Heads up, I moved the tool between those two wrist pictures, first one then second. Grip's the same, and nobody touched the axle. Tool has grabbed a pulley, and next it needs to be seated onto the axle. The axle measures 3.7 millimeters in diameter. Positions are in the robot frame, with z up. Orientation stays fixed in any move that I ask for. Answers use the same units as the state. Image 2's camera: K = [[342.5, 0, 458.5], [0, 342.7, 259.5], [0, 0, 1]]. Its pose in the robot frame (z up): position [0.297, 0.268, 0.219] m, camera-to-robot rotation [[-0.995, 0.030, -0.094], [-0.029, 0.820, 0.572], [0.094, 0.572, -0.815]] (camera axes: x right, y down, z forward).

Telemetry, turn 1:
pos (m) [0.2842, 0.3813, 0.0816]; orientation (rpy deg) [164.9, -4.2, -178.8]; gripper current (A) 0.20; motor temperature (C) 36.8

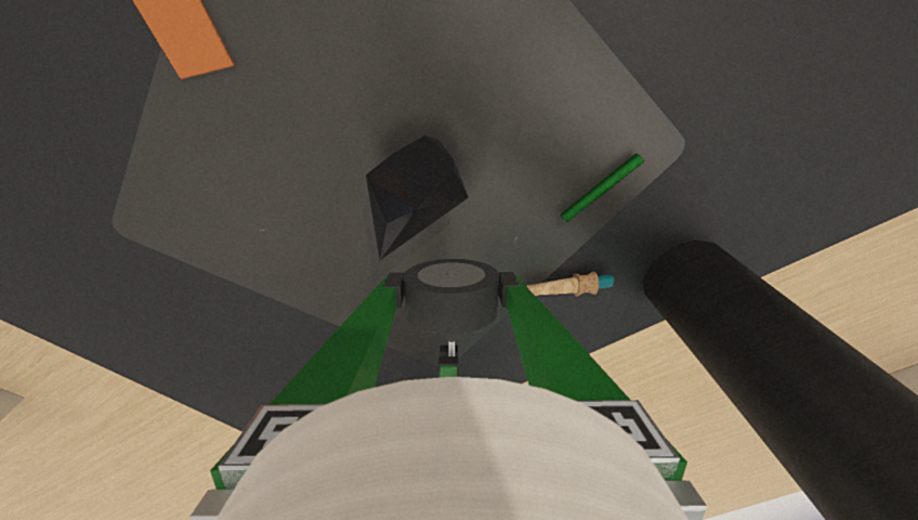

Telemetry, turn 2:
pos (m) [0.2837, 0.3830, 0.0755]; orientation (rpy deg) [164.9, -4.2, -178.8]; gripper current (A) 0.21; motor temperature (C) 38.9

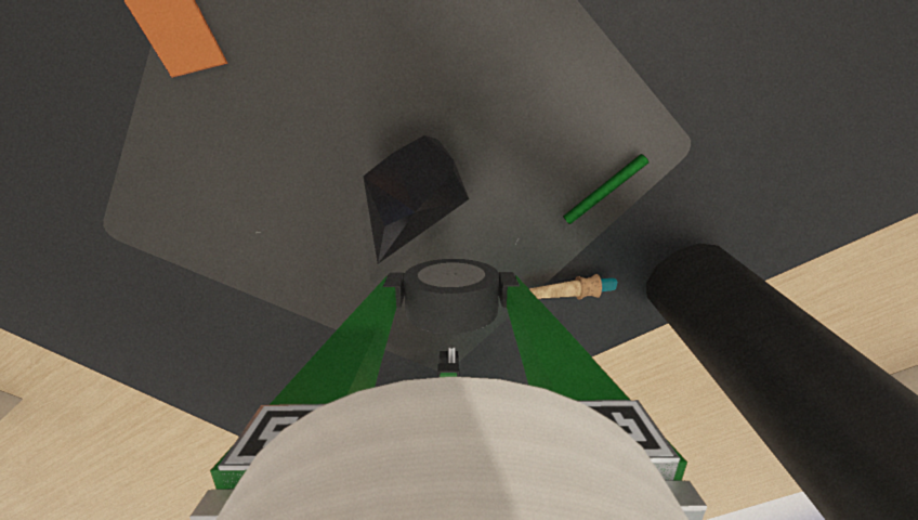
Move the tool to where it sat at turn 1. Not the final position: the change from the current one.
[0.0005, -0.0017, 0.0061]
